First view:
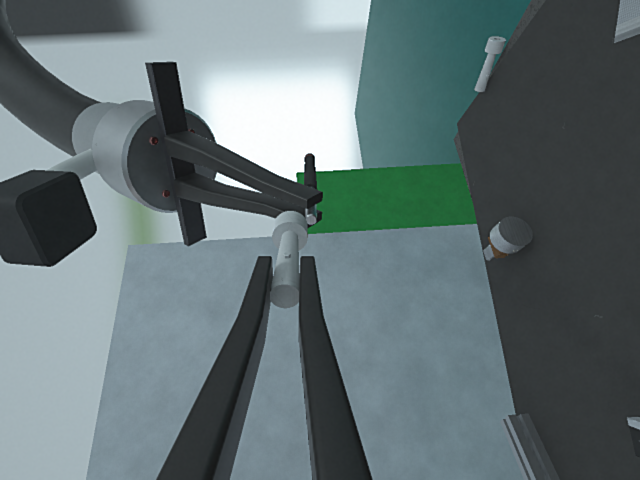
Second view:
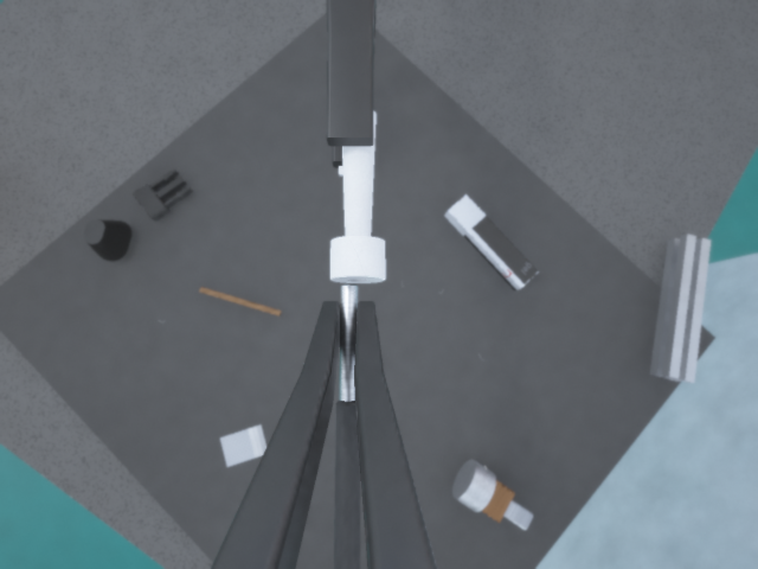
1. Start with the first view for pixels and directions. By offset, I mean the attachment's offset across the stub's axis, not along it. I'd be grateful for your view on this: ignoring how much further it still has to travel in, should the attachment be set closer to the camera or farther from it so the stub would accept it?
closer
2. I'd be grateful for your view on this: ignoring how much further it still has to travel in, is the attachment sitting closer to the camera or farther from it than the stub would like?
farther
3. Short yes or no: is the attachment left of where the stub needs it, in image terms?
Yes
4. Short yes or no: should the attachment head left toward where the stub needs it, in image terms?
No
